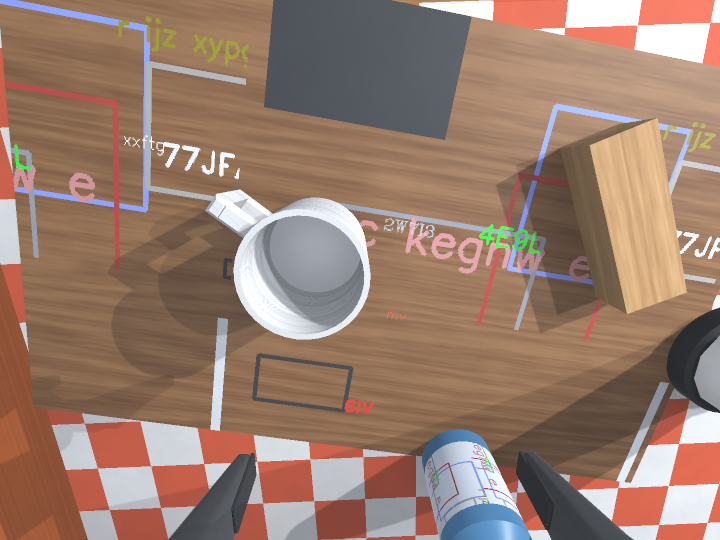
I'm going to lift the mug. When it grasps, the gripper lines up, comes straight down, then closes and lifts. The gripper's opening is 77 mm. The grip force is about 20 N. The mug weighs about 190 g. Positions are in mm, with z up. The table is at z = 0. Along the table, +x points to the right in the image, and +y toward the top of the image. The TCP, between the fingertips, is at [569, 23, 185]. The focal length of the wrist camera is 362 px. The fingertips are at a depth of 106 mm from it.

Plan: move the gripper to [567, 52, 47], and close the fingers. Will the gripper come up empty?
No

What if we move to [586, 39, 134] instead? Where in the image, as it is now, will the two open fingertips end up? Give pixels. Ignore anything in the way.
[325, 335] and [508, 335]
